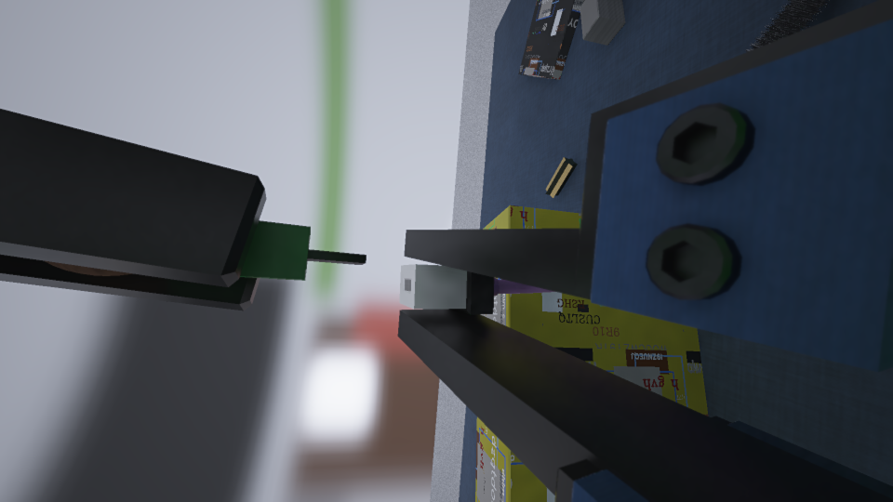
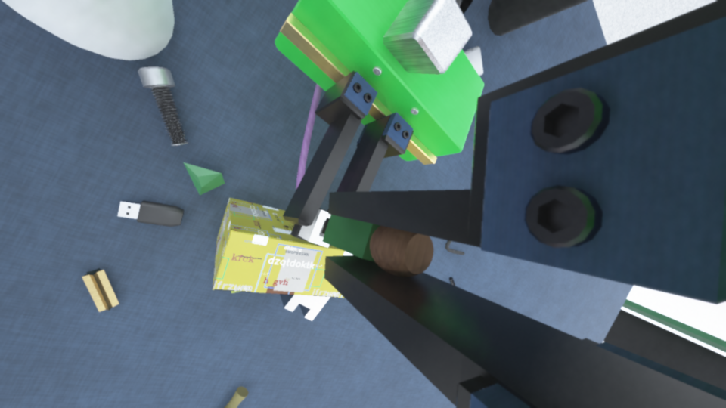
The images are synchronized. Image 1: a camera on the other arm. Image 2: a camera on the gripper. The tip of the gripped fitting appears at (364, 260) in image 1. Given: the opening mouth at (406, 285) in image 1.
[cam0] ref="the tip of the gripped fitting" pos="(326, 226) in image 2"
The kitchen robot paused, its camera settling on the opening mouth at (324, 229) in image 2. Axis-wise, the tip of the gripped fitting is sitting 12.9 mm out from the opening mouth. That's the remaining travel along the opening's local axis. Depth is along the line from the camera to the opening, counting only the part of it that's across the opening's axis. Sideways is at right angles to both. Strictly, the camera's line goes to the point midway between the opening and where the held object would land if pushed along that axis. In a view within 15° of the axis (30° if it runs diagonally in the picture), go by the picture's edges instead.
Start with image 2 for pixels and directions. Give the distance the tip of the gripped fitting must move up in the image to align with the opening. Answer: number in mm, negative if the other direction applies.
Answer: -1.6

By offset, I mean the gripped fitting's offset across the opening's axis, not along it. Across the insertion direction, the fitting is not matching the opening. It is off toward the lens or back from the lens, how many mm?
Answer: Toward the lens, 6.8 mm.

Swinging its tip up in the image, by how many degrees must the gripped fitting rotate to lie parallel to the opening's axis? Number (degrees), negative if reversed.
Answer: +1.9

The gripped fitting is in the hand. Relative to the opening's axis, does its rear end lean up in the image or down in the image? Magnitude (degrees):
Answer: Up, 1.9°

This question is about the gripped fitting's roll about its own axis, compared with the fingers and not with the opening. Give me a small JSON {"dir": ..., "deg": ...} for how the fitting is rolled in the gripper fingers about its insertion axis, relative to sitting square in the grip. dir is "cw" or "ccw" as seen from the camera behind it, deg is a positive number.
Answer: {"dir": "cw", "deg": 15.8}

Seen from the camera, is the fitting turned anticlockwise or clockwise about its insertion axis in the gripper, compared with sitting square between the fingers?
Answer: Clockwise

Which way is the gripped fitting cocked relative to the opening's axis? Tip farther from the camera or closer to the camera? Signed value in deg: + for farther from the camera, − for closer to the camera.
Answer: +2.3
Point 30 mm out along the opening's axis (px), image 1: (294, 283)
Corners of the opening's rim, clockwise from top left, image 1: (403, 279), (411, 279), (410, 292), (403, 290)
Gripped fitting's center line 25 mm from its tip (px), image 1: (260, 251)
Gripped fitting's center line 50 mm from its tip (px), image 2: (393, 245)
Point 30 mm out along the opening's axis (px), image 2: (354, 241)
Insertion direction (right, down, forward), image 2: [-0.56, -0.10, 0.82]
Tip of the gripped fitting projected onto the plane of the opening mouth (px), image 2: (315, 221)
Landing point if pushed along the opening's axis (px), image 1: (409, 262)
